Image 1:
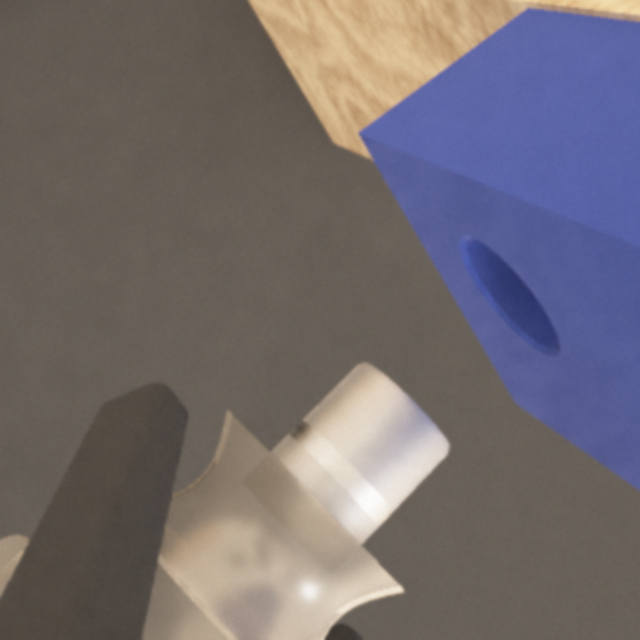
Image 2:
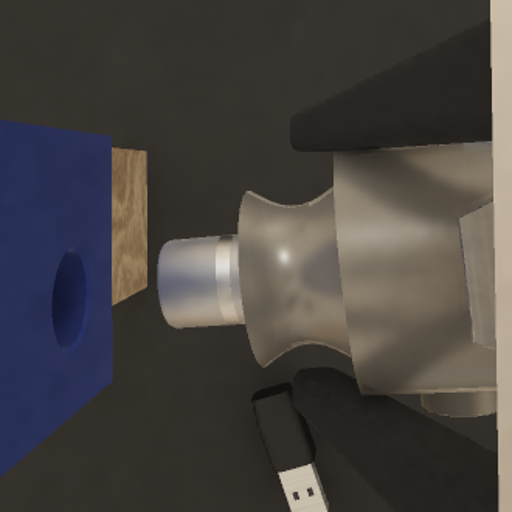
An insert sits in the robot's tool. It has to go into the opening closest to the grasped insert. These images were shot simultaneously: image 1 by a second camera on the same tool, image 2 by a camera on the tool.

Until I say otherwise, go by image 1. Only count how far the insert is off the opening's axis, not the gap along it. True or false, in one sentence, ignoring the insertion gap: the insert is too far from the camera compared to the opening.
True, it is too far from the camera.
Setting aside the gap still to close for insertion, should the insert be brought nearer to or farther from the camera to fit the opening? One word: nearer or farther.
nearer
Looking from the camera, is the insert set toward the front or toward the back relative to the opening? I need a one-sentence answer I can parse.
It is set toward the back.
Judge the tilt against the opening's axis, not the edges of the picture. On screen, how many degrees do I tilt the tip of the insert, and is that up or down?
7°, down
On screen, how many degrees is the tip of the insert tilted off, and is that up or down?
7°, up
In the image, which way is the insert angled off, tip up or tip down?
Tip up
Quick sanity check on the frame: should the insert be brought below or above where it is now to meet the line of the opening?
Above
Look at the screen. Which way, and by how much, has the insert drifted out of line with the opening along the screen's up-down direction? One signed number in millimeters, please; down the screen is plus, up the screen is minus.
+2 mm
